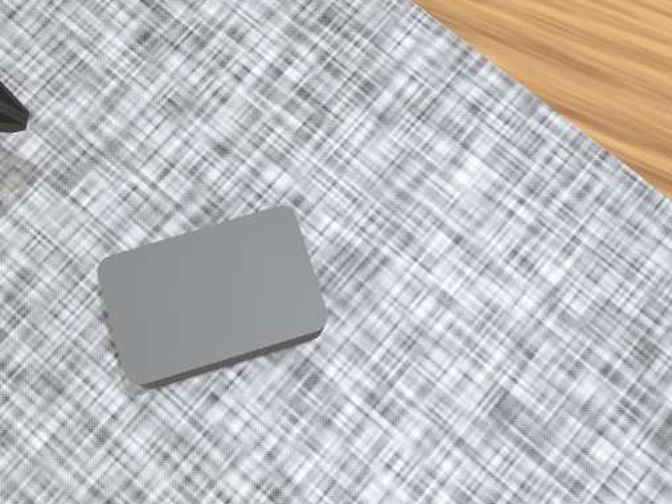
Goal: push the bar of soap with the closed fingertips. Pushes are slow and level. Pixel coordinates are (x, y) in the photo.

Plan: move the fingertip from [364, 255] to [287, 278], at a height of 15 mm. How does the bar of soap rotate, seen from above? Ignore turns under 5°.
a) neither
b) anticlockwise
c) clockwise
a
